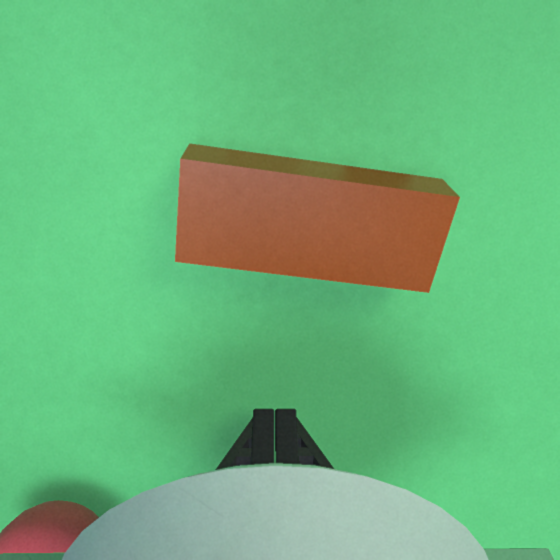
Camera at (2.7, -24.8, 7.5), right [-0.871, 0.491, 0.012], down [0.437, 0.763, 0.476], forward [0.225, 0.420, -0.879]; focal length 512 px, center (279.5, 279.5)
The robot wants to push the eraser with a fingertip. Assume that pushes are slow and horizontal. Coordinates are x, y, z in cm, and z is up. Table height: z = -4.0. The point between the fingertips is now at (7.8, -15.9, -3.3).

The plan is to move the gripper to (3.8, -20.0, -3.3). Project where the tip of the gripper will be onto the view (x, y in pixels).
(336, 240)

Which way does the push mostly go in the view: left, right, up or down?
up

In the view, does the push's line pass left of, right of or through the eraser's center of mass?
Right of it

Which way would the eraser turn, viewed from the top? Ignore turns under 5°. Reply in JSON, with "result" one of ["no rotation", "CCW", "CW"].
{"result": "CCW"}

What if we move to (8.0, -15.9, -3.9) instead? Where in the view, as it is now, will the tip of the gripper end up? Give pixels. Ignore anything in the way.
(266, 408)

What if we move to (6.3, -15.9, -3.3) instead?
(321, 398)
